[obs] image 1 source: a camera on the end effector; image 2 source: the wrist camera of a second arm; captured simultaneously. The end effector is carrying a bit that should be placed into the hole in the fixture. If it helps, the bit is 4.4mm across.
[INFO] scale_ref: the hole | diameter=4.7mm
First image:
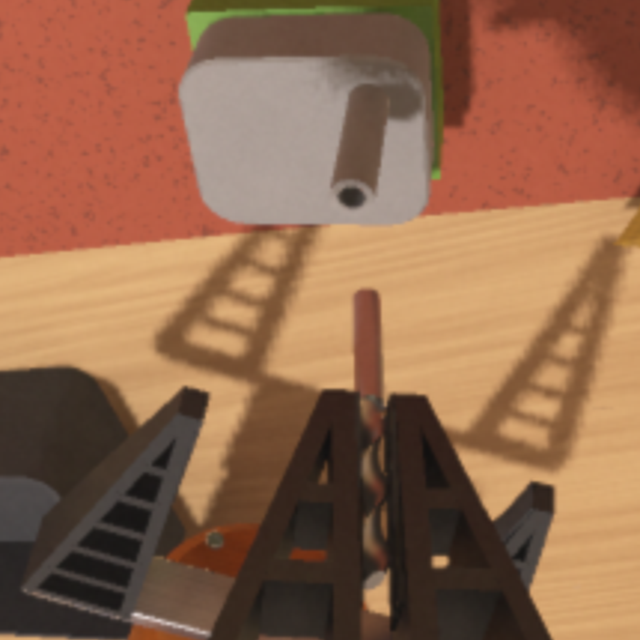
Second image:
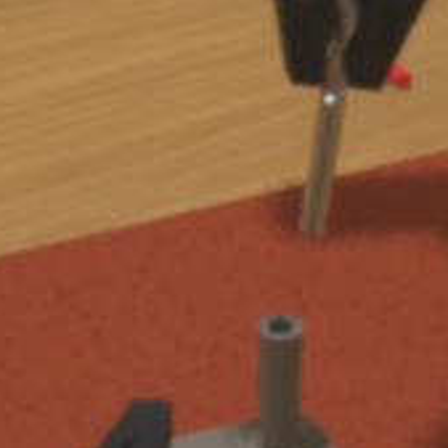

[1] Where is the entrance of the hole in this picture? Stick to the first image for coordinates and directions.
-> [351, 198]
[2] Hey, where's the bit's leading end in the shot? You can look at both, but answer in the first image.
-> [366, 297]
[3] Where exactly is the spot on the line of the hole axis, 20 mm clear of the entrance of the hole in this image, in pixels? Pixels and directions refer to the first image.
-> [337, 279]
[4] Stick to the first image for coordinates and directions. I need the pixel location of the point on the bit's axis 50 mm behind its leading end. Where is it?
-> [374, 559]
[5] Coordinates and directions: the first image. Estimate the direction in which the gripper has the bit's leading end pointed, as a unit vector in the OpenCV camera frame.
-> [0.05, -0.64, 0.77]
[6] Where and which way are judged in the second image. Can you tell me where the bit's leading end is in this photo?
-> [312, 230]
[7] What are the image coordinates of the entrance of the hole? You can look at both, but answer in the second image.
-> [280, 325]
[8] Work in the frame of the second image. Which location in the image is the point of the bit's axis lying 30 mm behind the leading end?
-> [338, 55]
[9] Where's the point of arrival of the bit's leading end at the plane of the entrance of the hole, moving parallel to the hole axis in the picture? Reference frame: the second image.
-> [309, 330]
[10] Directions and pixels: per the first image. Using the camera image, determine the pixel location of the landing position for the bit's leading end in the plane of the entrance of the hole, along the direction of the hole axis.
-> [378, 211]
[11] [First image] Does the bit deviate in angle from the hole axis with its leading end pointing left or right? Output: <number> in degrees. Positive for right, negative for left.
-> -6.8
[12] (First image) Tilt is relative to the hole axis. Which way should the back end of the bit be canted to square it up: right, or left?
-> It should be canted left.
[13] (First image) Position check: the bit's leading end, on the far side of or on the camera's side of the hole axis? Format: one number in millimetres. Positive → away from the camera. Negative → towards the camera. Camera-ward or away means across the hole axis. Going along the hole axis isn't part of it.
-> +2.0
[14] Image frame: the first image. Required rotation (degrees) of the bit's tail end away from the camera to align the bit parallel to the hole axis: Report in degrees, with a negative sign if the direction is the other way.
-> +4.8
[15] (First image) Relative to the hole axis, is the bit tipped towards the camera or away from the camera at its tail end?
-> towards
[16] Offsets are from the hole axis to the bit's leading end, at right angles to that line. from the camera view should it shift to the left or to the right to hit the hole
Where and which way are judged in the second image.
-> to the left
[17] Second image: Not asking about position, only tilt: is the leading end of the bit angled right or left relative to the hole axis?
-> left
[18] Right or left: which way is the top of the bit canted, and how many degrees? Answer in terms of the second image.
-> Right, 6.0 degrees
